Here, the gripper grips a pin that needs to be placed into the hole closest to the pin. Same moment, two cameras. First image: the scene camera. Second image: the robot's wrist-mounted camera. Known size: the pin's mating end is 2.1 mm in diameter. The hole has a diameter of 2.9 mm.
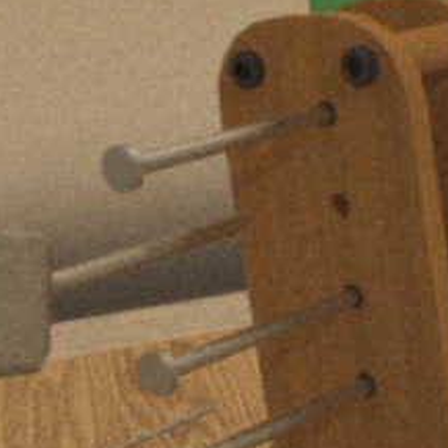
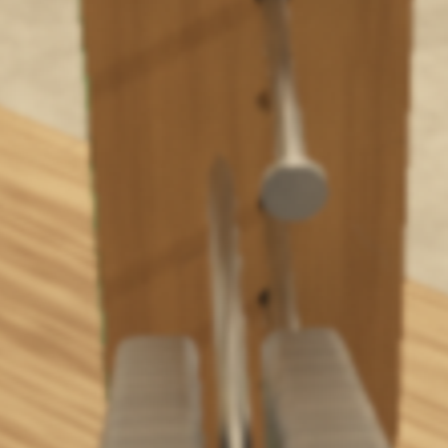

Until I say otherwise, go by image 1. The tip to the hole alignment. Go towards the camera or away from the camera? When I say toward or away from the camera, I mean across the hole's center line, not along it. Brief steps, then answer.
Image 1: tip at [251, 219], hole at [339, 206]
Image 2: tip at [218, 154], hole at [273, 102]
Let g be the gap along the axis, d the offset away from image 1's camera, and s the offset downward in image 1
s ≈ -1.5 mm
In image 1 it looks 9.1 mm out along the axis: 0.68 g + 0.73 d = 9.1
In image 2 it looks -4.7 mm across the axis (right is positive): -0.99 d + 0.17 s = -4.7
Solving: g = 8.6 mm, d = 4.5 mm
So: towards
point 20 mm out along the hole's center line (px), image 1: [207, 250]
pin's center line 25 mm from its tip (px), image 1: [68, 278]
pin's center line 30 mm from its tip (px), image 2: [232, 388]
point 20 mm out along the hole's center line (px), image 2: [287, 237]
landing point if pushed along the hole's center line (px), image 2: [215, 100]
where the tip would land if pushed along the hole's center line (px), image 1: [305, 202]
